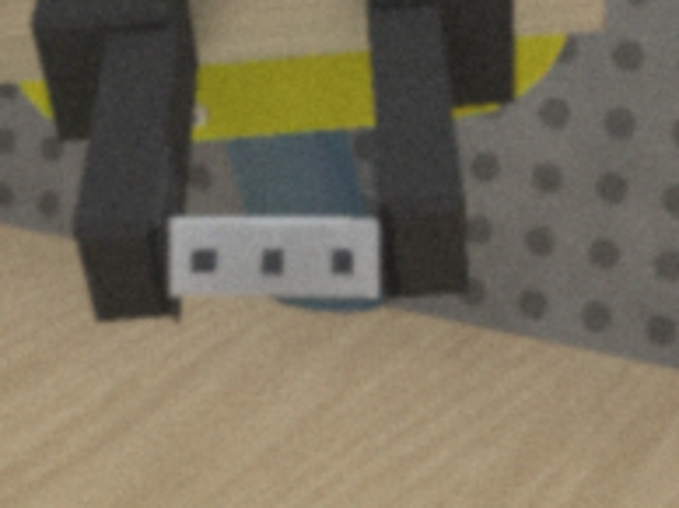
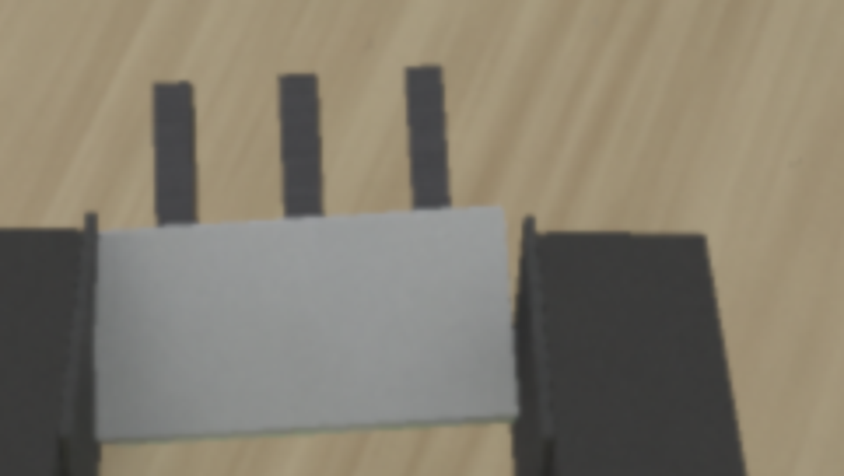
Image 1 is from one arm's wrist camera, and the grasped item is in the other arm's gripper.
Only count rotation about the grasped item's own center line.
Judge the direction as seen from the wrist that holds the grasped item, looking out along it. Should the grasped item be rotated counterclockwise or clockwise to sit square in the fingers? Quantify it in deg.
Clockwise, 5.4°

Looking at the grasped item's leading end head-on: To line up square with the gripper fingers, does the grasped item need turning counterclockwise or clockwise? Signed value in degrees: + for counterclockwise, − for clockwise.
5.4

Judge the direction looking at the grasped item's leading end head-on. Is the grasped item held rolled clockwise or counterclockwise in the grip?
Clockwise

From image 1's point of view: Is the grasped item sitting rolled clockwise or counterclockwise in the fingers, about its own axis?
Clockwise
